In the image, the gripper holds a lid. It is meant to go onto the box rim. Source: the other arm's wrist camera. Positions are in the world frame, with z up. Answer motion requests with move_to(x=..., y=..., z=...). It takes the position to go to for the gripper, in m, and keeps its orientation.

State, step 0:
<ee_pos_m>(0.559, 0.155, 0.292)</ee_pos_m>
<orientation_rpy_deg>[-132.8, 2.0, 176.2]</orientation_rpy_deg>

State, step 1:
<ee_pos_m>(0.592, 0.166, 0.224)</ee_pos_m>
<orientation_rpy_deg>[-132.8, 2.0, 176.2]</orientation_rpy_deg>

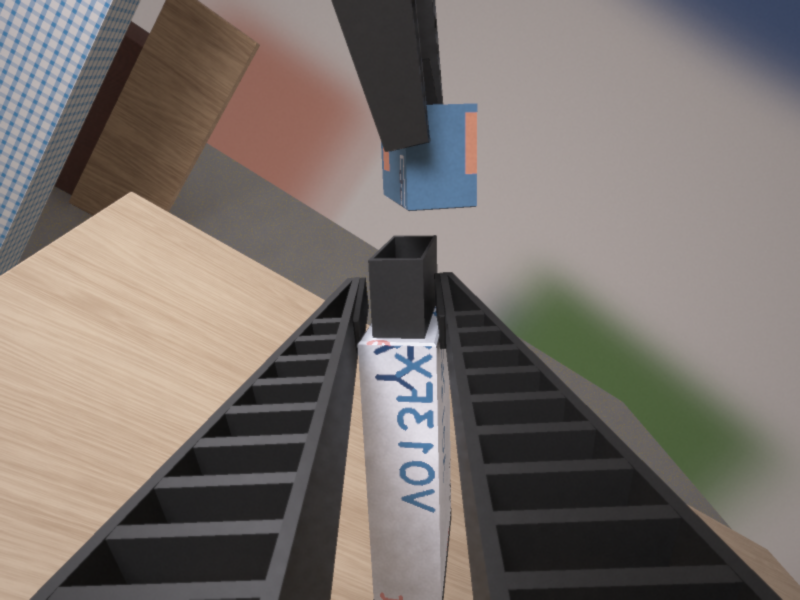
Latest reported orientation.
[-132.8, 2.0, 176.2]
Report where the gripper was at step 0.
(0.559, 0.155, 0.292)
